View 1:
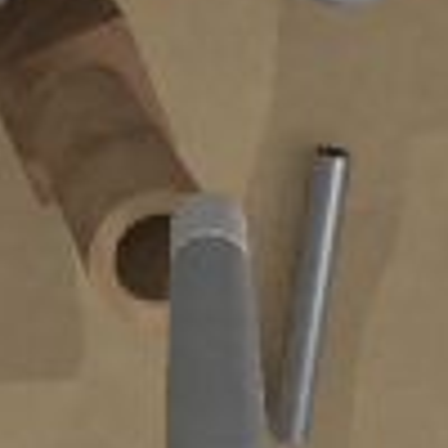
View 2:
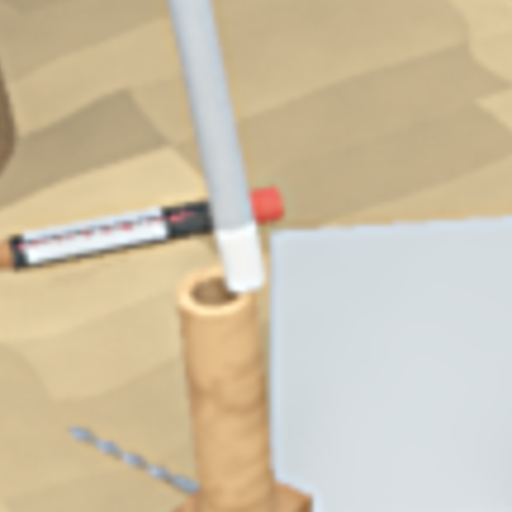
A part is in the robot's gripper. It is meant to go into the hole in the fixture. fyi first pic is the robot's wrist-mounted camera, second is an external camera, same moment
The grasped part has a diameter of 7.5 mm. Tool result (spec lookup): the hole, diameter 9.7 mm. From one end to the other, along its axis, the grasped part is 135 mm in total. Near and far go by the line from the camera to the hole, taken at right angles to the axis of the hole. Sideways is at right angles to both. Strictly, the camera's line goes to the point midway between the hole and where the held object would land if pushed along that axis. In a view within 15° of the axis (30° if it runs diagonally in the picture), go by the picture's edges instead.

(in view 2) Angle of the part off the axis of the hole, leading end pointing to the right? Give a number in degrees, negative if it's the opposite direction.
4.9

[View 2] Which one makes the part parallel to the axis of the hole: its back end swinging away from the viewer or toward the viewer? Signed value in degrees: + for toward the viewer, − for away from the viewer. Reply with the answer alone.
11.0

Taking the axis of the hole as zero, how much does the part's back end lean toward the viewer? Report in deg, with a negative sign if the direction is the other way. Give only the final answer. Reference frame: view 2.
-11.0

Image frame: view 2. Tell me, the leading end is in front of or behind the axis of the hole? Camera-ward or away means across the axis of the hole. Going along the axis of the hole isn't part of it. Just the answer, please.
in front

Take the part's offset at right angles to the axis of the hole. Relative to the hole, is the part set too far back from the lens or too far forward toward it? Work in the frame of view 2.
Too far forward toward the lens, 2.0 mm.
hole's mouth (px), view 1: [160, 260]
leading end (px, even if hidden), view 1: [208, 223]
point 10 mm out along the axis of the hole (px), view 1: [180, 297]
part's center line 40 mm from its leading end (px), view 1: [214, 397]
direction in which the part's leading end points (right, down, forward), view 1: [-0.08, -0.36, 0.93]
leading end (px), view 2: [246, 285]
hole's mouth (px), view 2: [215, 290]
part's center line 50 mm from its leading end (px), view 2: [198, 49]
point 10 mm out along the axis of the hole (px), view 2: [211, 248]
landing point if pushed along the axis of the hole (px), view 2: [247, 293]
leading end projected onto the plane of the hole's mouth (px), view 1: [204, 217]
